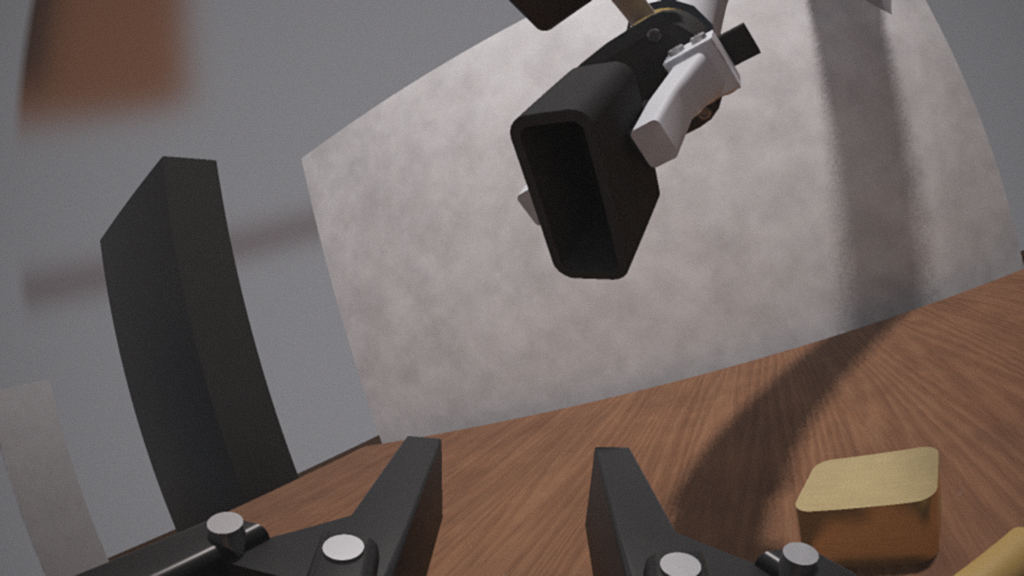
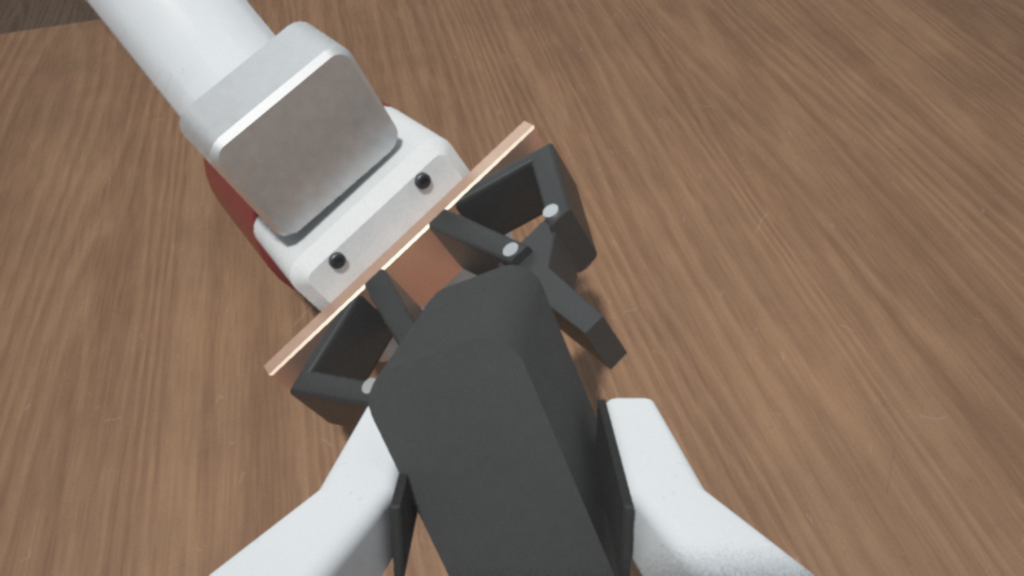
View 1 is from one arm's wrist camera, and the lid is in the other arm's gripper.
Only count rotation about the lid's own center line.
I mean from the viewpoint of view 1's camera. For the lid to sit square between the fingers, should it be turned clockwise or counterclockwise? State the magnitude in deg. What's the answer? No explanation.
Counterclockwise, 22.2°
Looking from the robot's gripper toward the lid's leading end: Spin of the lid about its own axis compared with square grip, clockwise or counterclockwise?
Counterclockwise
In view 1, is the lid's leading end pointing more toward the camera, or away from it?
Toward
